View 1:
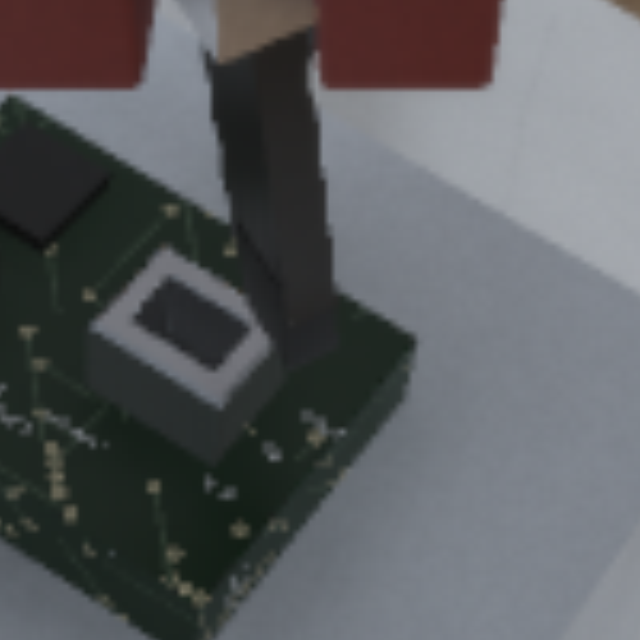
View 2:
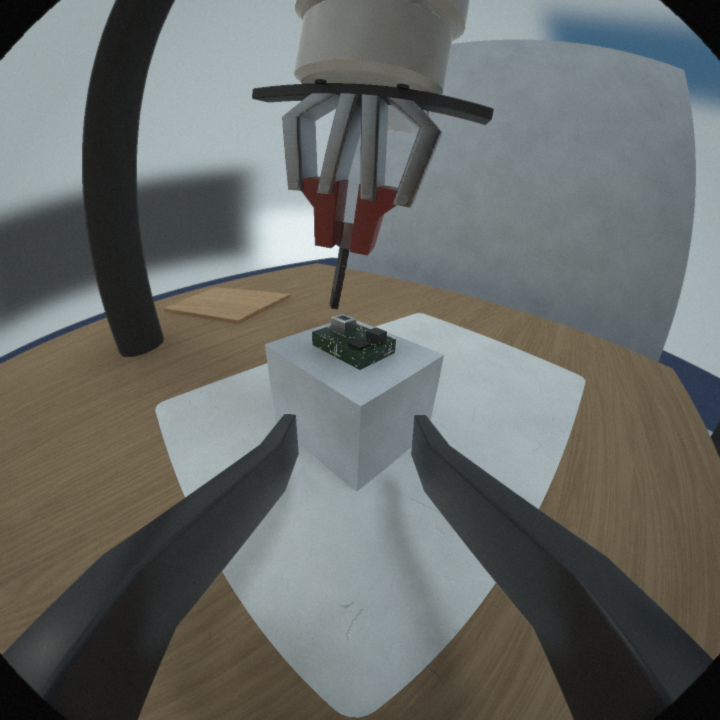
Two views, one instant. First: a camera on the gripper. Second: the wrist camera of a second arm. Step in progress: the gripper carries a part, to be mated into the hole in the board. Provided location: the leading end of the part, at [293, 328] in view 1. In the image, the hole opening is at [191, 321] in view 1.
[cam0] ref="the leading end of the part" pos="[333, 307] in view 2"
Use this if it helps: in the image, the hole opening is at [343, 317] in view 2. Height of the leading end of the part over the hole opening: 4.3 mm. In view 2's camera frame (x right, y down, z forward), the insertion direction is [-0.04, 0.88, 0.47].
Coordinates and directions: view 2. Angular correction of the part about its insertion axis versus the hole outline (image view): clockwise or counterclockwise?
counterclockwise
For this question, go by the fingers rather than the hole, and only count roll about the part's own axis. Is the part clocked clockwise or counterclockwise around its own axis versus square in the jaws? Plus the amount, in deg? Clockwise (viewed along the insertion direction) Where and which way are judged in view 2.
30° counterclockwise
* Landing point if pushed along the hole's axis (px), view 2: [333, 314]
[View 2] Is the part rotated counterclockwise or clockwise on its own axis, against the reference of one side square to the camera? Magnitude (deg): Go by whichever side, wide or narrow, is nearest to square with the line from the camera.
Unclear from this view: somewhere between 9° clockwise and 33° counterclockwise. A closer look or another angle would help.
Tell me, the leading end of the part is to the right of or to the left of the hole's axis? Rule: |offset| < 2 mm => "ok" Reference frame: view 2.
Left
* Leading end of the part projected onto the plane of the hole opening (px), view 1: [287, 365]
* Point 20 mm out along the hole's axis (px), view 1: [210, 132]
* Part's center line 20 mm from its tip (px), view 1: [265, 133]
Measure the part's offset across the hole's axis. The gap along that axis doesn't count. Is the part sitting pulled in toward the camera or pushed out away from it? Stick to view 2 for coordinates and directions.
Pushed out away from the camera, 4.6 mm.
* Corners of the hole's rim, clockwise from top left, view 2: [336, 317], [342, 315], [351, 318], [345, 320]
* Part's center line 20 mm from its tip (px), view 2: [340, 271]
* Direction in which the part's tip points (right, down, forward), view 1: [0.02, 0.65, 0.76]
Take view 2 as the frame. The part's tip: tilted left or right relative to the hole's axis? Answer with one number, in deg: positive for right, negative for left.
-9
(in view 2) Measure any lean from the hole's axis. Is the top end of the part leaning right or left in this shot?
Right.
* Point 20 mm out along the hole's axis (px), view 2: [344, 280]
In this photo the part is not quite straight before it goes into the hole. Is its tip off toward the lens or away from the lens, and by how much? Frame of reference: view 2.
Away from the lens, 2°
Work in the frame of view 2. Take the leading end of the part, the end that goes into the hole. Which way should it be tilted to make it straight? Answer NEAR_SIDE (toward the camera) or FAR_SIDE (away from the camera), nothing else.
NEAR_SIDE
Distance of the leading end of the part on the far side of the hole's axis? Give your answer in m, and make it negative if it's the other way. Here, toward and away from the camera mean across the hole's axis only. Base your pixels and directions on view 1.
-0.0026
